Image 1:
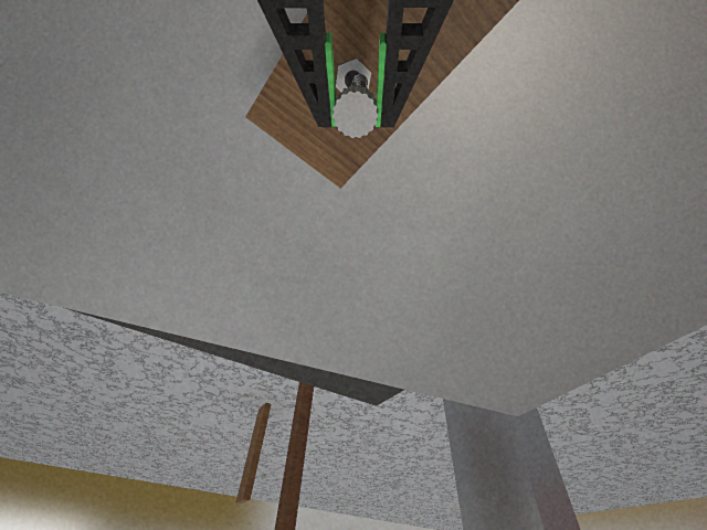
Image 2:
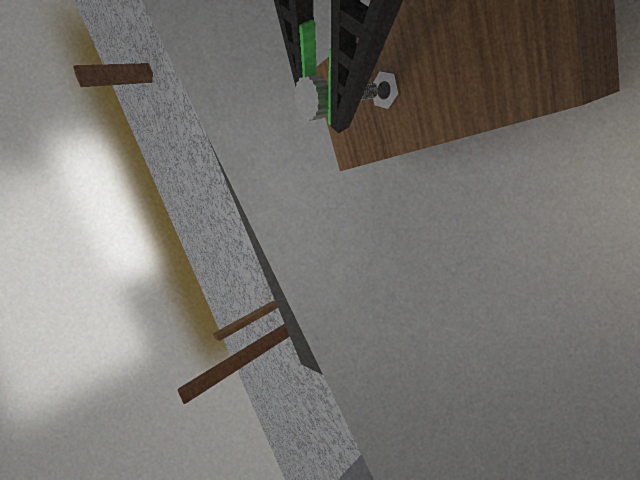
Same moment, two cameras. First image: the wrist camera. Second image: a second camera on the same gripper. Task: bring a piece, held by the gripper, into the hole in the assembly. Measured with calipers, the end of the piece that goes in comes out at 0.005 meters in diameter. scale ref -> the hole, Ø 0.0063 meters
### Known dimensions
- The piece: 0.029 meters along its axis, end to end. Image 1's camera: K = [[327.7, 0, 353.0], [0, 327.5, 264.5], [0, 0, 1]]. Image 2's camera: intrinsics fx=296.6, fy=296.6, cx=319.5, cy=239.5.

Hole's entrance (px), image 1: (353, 80)
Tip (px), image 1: (360, 81)
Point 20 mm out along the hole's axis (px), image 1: (350, 99)
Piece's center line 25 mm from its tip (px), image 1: (355, 110)
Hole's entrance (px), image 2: (383, 90)
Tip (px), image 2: (373, 90)
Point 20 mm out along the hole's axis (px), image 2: (345, 95)
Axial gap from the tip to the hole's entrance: 10.0 mm
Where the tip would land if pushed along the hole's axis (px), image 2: (391, 88)
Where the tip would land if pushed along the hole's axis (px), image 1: (361, 73)
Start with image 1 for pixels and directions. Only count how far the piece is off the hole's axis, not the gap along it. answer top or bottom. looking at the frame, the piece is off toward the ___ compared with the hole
top
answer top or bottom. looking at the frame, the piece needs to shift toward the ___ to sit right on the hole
bottom
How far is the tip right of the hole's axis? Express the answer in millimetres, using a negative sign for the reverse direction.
2.7
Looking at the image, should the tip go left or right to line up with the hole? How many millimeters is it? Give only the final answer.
Left, 2.7 mm
